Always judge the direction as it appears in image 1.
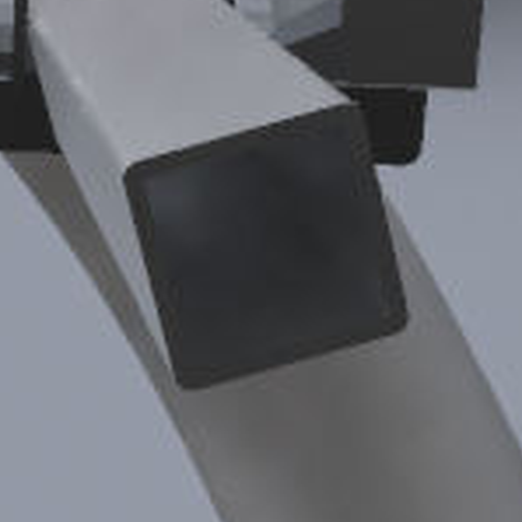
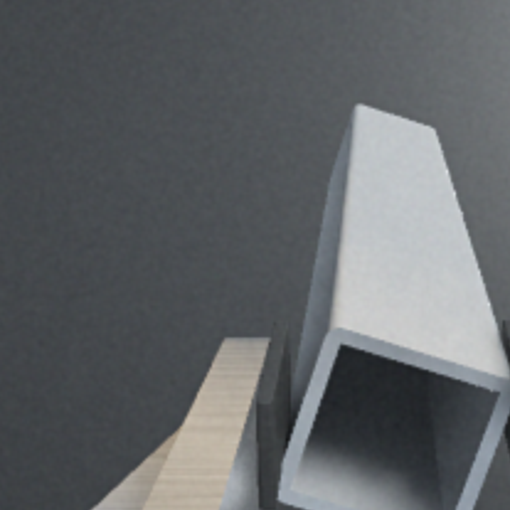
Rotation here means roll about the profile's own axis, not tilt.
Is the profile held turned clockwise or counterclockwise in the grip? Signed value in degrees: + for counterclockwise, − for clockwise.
18
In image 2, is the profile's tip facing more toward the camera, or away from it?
Away
